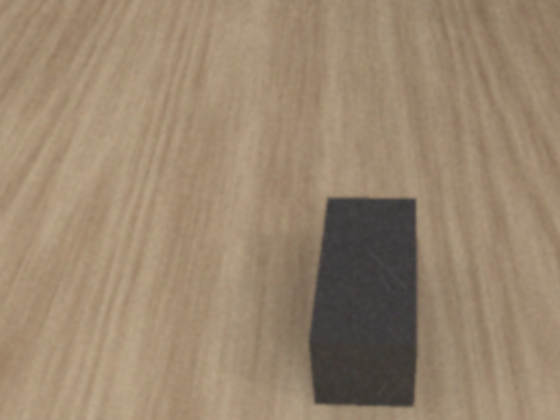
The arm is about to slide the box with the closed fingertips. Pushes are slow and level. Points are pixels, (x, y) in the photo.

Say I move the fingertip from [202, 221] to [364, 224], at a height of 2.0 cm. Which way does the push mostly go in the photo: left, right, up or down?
right

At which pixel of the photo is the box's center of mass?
[368, 296]

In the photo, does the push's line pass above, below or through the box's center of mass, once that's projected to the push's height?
Above it

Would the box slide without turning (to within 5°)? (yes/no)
no
